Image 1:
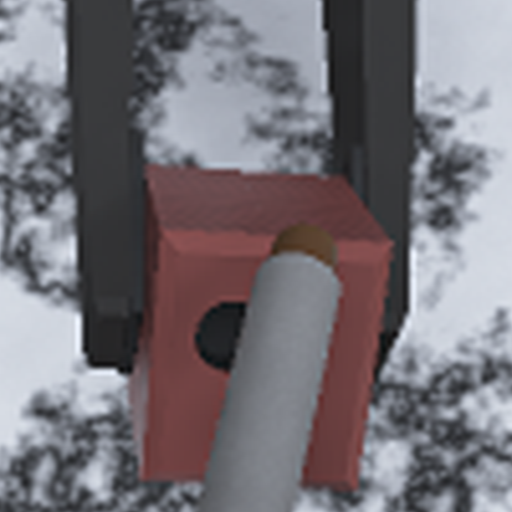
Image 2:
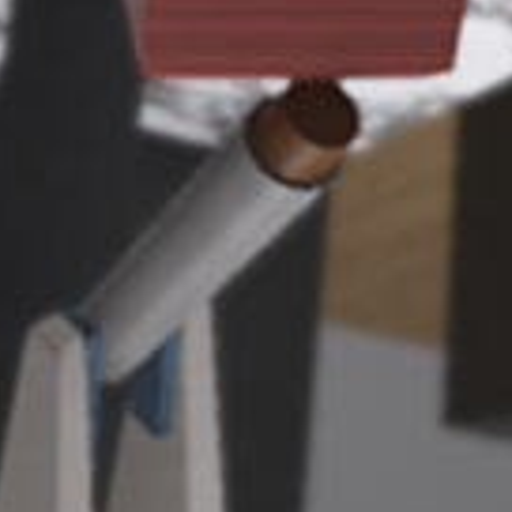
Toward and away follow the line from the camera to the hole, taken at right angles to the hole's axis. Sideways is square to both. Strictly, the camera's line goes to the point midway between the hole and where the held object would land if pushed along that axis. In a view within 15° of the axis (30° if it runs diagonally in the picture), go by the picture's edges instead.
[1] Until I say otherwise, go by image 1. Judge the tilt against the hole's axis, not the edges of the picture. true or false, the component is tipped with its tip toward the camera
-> true
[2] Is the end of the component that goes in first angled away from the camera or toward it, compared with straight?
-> toward
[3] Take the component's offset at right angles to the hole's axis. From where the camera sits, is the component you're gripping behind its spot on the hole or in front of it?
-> In front
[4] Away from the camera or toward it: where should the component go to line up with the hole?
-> Away from it
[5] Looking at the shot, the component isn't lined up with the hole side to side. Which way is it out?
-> Right
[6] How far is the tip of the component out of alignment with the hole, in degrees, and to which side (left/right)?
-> 26 degrees, right
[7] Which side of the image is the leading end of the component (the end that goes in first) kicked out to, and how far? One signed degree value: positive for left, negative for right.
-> -26°
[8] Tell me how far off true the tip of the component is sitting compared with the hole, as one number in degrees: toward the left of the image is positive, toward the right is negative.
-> -26°
